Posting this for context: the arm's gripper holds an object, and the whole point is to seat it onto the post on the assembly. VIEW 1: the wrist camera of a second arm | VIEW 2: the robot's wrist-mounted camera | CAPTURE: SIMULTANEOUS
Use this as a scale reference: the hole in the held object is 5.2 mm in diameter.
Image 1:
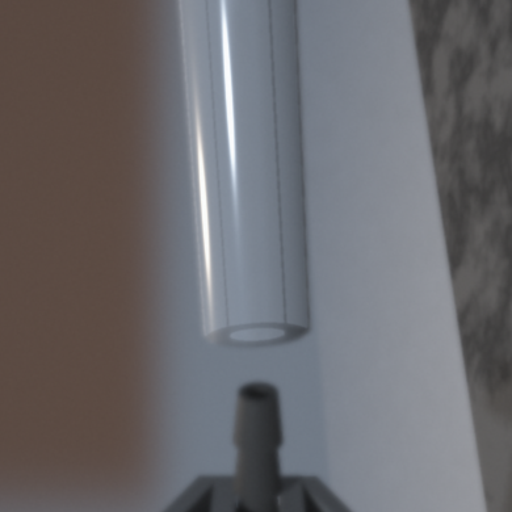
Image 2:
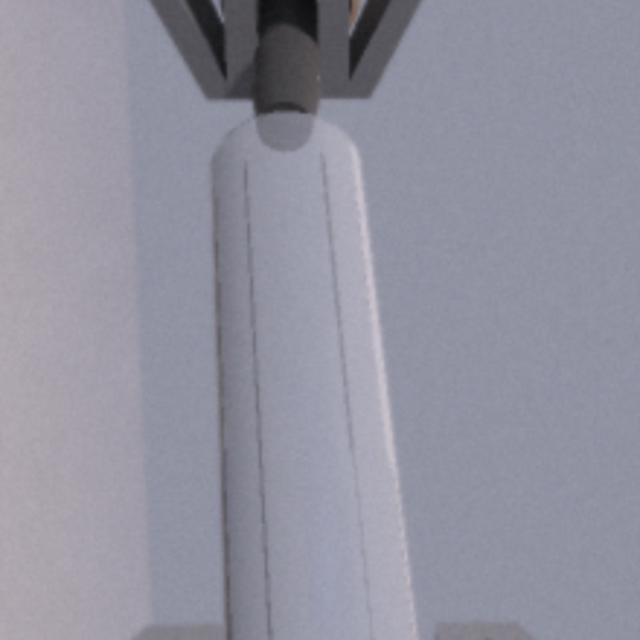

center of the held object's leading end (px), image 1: (257, 334)
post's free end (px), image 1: (258, 391)
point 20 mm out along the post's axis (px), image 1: (259, 174)
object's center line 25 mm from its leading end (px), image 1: (239, 32)
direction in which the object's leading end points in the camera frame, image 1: [0.05, 0.97, 0.23]
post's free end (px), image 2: (284, 126)
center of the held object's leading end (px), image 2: (284, 167)
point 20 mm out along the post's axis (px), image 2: (279, 284)
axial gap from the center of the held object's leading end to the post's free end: 5.8 mm
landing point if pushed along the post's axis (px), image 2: (286, 126)
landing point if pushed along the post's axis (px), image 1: (257, 391)

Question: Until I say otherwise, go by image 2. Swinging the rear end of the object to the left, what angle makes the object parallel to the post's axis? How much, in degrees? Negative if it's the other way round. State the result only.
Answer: 4

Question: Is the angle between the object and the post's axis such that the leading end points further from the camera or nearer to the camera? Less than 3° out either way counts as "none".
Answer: nearer

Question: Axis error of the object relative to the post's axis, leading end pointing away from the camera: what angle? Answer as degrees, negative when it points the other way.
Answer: -12
